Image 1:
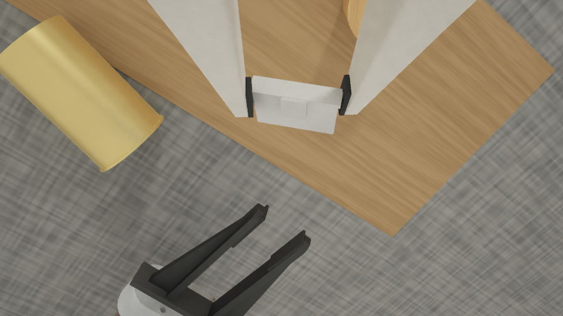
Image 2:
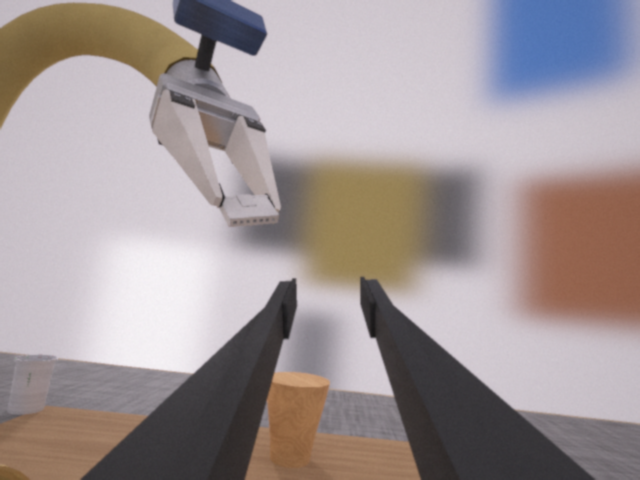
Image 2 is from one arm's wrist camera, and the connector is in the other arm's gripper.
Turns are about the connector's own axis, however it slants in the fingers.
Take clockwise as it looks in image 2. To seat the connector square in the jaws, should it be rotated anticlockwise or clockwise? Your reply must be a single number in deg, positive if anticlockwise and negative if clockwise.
-14

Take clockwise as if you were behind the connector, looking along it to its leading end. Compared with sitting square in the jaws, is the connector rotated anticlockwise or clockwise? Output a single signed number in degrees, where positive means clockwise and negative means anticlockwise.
14

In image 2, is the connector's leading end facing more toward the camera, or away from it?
toward
